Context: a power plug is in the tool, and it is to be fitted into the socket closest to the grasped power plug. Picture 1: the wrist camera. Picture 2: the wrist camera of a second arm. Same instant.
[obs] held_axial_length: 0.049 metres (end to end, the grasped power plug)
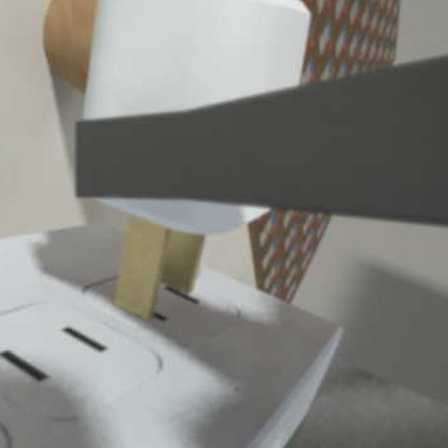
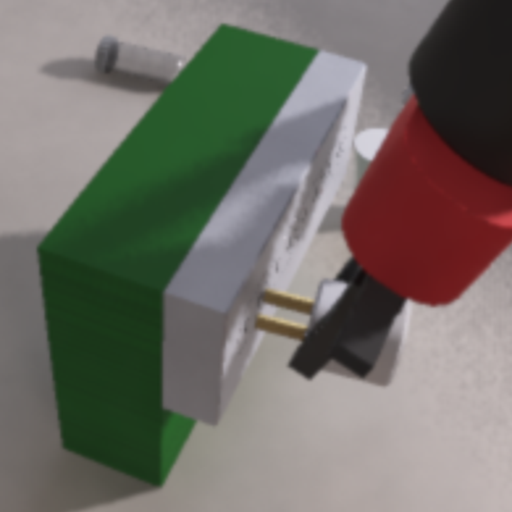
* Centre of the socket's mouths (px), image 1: (165, 302)
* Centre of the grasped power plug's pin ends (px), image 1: (155, 299)
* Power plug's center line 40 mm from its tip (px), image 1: (200, 49)
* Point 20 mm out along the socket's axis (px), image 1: (200, 188)
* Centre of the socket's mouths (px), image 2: (252, 312)
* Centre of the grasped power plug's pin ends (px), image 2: (259, 307)
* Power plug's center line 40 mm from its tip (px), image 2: (374, 337)
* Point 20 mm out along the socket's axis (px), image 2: (308, 332)
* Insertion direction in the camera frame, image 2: [-0.93, -0.32, 0.17]
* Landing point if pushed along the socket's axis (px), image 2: (256, 306)
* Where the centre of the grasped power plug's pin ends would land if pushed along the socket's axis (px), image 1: (153, 305)
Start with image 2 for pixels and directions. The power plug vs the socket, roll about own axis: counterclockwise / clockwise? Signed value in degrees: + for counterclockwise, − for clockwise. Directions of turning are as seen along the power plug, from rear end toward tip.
-2
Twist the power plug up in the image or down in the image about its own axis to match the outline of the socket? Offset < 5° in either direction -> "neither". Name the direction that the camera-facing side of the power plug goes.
neither
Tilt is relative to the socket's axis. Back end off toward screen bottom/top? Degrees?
Toward screen top, 4°
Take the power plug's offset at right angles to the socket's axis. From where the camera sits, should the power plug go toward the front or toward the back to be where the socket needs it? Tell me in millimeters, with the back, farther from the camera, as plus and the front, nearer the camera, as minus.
-2.7 mm
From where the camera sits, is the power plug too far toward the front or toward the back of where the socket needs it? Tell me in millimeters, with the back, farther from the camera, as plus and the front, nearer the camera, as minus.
+2.7 mm
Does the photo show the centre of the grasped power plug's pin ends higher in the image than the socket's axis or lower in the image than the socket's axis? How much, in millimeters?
Higher, 2.4 mm
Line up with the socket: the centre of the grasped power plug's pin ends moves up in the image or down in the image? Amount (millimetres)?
Down, 2.4 mm
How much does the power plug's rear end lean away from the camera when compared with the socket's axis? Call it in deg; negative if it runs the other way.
7
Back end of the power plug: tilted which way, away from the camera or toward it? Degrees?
Away from the camera, 7°
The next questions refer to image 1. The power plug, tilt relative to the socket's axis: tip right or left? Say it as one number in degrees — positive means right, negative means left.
5
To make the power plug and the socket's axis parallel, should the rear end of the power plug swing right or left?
Right
